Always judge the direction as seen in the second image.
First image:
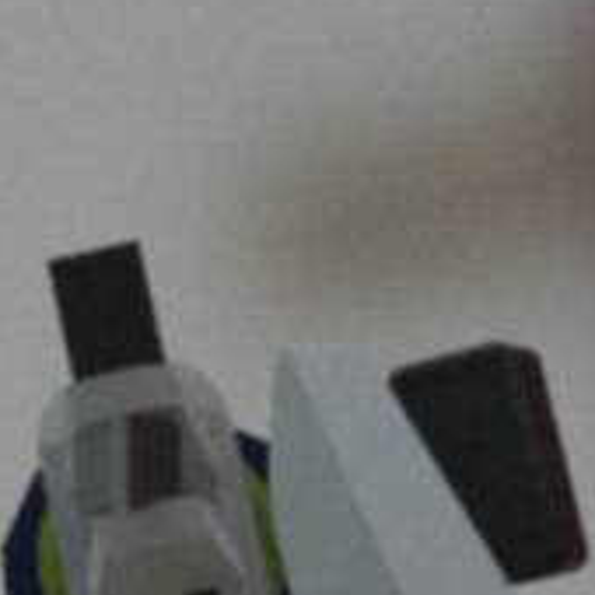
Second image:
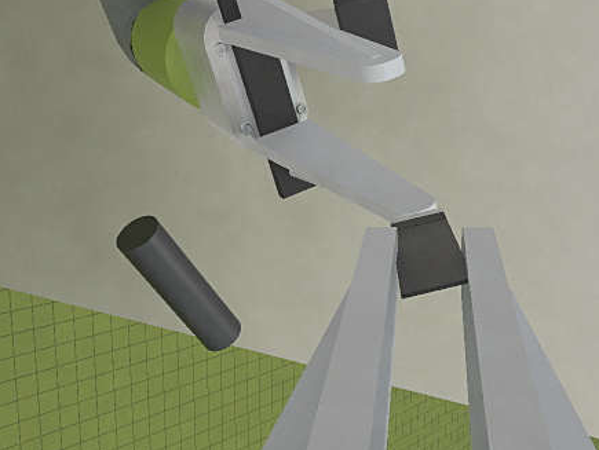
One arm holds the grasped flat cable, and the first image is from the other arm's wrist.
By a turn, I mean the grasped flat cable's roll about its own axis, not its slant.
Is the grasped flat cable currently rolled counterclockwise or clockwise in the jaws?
counterclockwise
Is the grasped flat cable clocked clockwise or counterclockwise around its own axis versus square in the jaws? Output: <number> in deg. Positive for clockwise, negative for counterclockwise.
-12.9
